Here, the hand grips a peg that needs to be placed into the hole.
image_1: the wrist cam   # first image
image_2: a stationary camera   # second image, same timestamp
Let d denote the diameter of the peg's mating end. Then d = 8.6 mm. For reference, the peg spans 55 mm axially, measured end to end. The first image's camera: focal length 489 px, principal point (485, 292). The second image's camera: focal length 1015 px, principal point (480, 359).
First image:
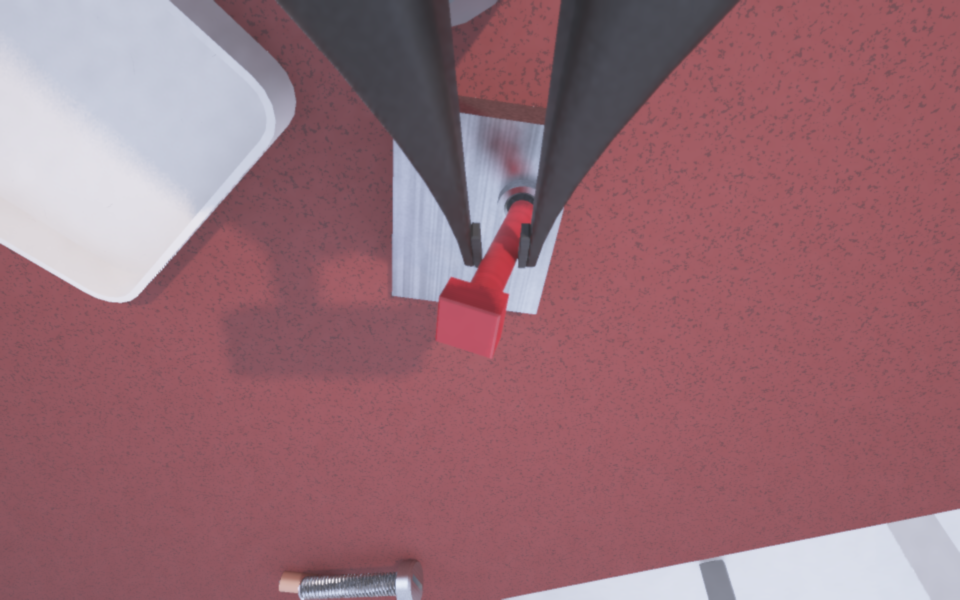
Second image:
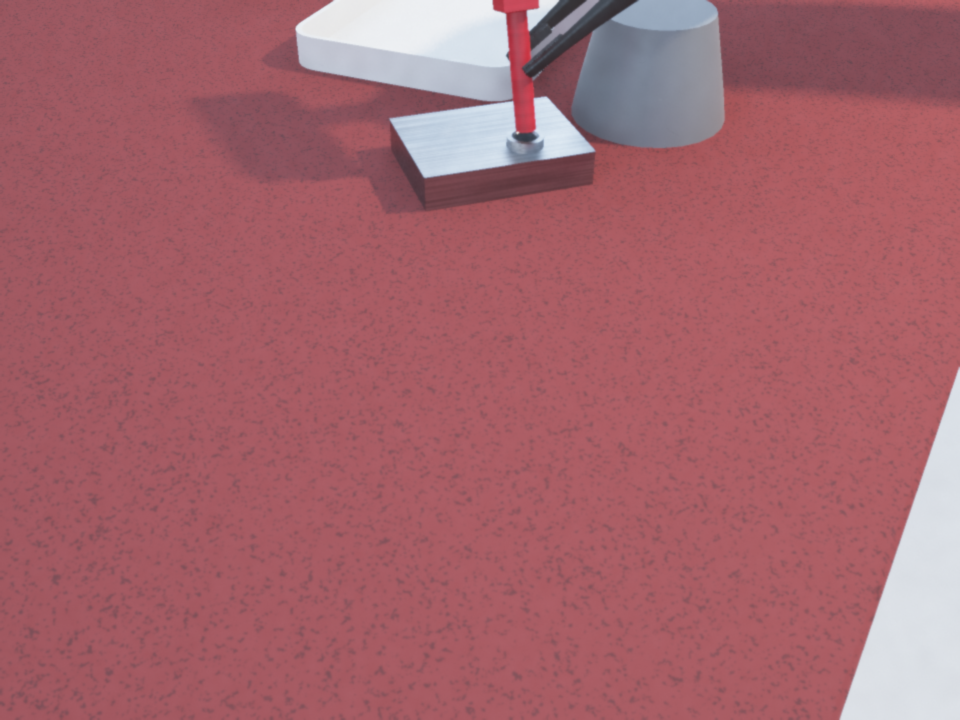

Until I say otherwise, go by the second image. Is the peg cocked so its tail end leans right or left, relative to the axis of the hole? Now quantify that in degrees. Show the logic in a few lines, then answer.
Tip at (525, 130)
30 mm back along its center line: (519, 54)
If it were straight, that would be at (528, 58)
The difference has a component of 8.8 px left
At about 2.55 px/mm, that's 8.8 / 2.55 = 3.5 mm
Its tail end leans asin(3.5 / 30) = 7° that way, so its tip points right
So: Left, 7°
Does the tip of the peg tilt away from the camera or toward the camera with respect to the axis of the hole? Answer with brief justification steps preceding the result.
If it were straight, the peg would be seen about 64° from end-on
It's seen about 77° from end-on
Its tail end leans 77 - 64 = 13° away from the camera, so its tip points toward the camera
So: Toward
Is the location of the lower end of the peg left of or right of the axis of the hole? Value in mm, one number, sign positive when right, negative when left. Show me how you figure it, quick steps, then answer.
Tip at (525, 130), hole at (525, 135)
Gap along the axis ≈ 2.6 mm
Pushed straight in, it lands at (525, 135)
Its miss has a component of 0.5 px right
Scale that way ≈ 2.45 px/mm
Offset = 0.5 / 2.45 = 0.2 mm
So: 0.2
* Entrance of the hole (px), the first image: (521, 208)
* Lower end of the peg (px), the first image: (523, 212)
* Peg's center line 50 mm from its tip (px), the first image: (473, 314)
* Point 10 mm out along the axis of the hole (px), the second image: (526, 112)
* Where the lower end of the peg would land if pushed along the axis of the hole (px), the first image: (523, 208)
